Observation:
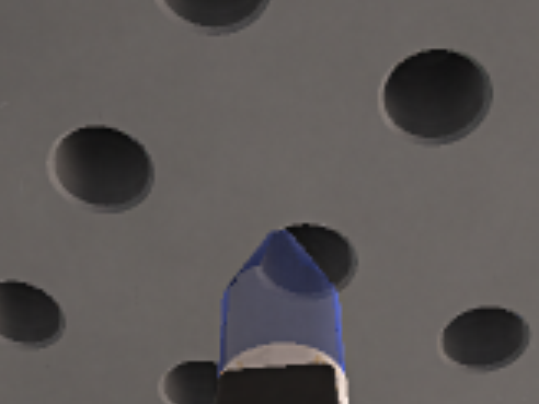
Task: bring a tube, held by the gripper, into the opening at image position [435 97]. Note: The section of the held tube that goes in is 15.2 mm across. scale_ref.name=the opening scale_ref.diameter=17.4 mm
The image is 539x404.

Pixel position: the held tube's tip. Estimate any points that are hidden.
(279, 239)
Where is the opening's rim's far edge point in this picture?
(437, 140)
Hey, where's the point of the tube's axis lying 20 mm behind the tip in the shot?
(281, 340)
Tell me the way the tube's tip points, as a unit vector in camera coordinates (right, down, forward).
[-0.02, -0.56, 0.83]
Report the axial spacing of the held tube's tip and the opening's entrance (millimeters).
34 mm
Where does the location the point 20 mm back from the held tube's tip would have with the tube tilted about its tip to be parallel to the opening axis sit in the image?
(277, 342)
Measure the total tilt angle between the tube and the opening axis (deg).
1 degree
